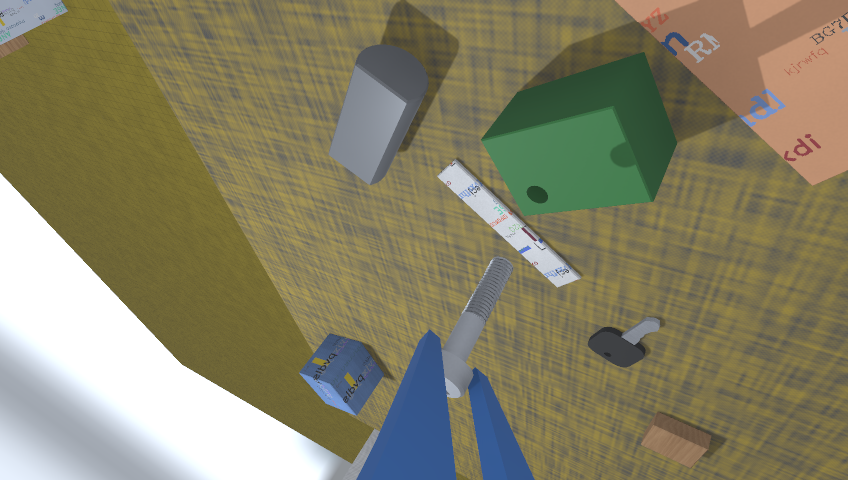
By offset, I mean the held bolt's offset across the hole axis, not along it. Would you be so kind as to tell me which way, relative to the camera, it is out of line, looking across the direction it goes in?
Toward the camera
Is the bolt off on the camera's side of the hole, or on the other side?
the camera's side
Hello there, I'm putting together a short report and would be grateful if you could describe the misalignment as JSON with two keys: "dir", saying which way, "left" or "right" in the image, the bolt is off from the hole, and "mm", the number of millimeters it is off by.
{"dir": "right", "mm": 2.1}
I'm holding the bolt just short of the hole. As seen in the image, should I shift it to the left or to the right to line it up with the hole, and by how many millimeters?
To the left, 2.1 mm
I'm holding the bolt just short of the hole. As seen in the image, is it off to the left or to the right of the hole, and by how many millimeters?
To the right, 2.1 mm
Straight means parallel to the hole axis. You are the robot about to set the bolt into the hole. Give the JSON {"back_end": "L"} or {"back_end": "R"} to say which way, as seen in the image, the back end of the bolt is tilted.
{"back_end": "R"}
